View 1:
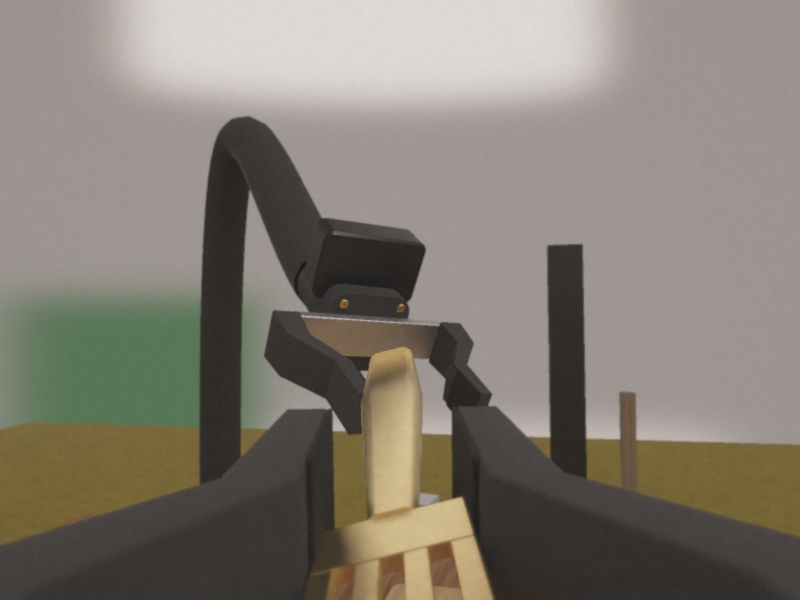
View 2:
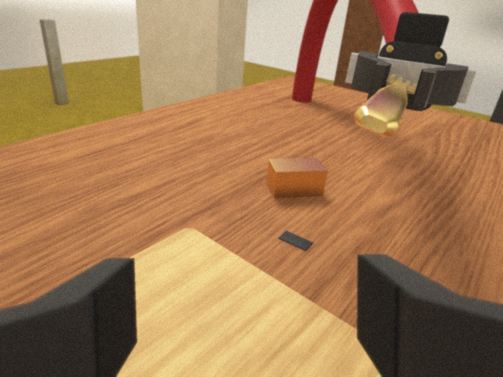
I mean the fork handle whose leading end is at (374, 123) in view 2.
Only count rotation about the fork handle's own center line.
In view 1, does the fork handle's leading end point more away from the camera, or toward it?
away

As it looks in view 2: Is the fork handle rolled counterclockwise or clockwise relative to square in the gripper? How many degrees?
clockwise, 13°
